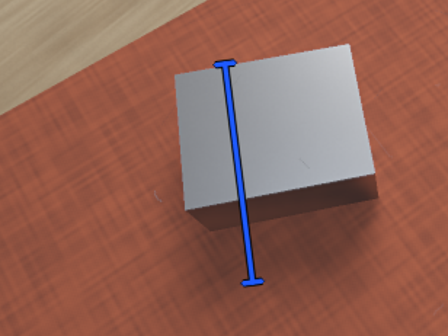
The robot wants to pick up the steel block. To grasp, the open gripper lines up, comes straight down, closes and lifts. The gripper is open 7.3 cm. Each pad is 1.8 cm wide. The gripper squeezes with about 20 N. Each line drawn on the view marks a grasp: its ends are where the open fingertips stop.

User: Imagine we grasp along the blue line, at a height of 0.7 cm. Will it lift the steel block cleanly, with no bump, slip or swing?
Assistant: Yes.
